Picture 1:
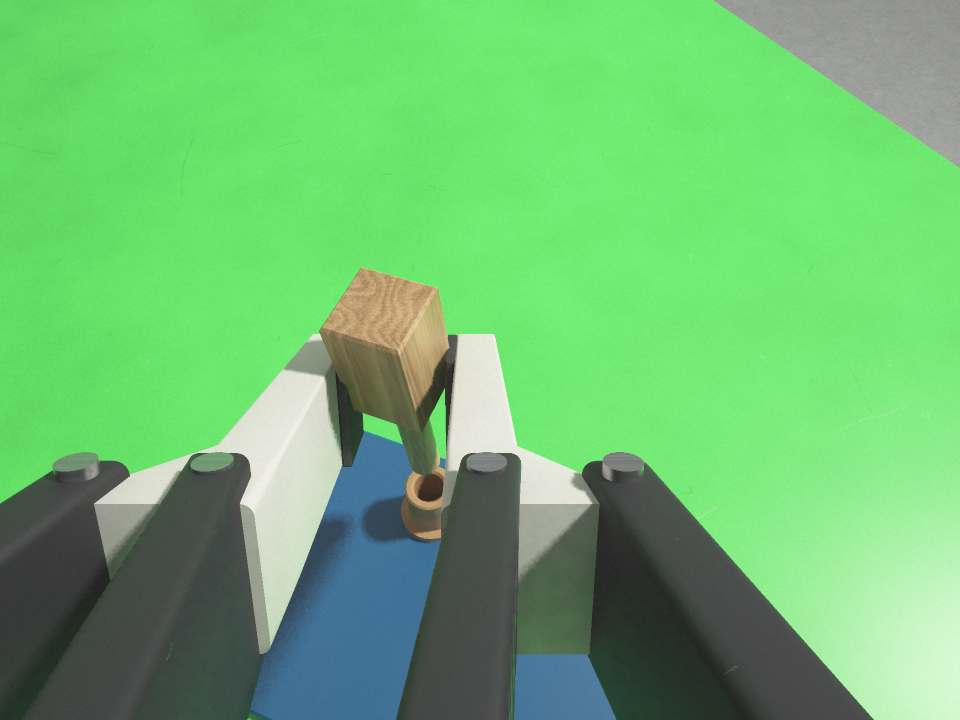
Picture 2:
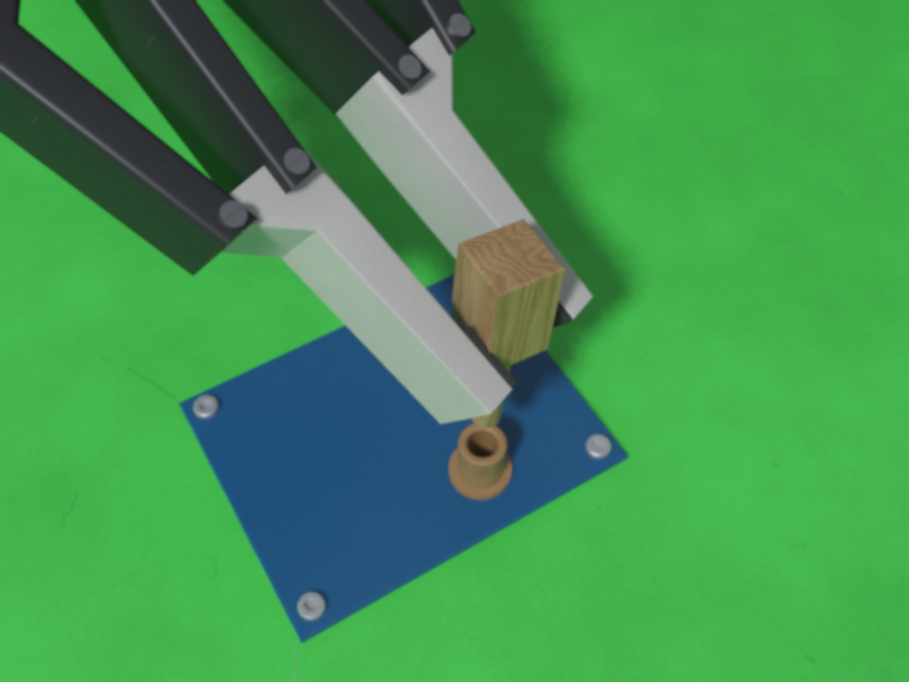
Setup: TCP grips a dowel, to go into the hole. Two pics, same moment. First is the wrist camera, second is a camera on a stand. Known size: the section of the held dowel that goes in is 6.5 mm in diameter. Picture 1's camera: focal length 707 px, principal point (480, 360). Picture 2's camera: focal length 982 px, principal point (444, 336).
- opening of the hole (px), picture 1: (429, 486)
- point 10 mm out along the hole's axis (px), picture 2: (484, 421)
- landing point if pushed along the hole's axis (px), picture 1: (428, 486)
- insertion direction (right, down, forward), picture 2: [-0.01, 0.56, 0.83]
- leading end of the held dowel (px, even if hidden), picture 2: (485, 417)
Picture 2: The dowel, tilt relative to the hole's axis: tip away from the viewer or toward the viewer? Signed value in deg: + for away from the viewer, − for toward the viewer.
-4
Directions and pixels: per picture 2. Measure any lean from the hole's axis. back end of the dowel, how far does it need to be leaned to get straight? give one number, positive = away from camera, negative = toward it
-4°
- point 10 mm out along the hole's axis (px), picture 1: (426, 466)
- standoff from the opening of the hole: 11.8 mm
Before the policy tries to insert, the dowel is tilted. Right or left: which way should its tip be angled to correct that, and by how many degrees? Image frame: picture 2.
Right, 2 degrees
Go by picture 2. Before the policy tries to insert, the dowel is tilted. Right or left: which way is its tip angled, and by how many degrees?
Left, 2 degrees
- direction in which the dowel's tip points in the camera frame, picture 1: [0.07, 0.57, 0.82]
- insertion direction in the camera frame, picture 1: [0.00, 0.58, 0.82]
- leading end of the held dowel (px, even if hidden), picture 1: (425, 462)
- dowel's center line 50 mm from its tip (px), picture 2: (509, 266)
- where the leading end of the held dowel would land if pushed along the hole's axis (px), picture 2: (482, 442)
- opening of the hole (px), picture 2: (482, 442)
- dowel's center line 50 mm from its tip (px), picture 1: (382, 319)
